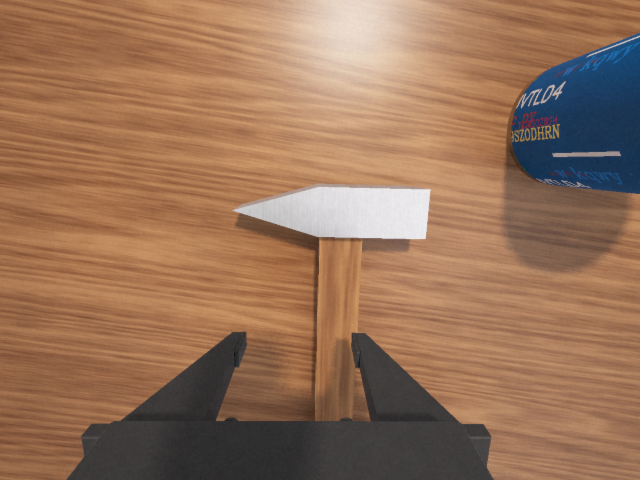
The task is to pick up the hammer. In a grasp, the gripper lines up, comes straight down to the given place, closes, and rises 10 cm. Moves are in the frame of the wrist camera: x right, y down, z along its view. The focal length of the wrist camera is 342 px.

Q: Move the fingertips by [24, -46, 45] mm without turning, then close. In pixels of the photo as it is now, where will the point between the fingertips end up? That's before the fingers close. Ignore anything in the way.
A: [339, 247]

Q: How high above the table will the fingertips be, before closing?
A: 10 mm

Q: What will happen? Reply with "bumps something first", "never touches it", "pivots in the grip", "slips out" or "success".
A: success

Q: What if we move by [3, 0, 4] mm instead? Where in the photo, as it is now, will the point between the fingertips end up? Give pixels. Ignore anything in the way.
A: [304, 336]

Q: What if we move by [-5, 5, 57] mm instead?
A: [296, 322]

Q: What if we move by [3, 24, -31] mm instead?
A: [301, 415]

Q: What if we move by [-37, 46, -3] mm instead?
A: [226, 431]

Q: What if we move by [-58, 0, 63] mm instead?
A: [221, 312]

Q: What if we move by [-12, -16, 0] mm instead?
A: [275, 308]

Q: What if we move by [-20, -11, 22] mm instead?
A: [267, 309]

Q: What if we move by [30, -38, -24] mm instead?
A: [363, 270]
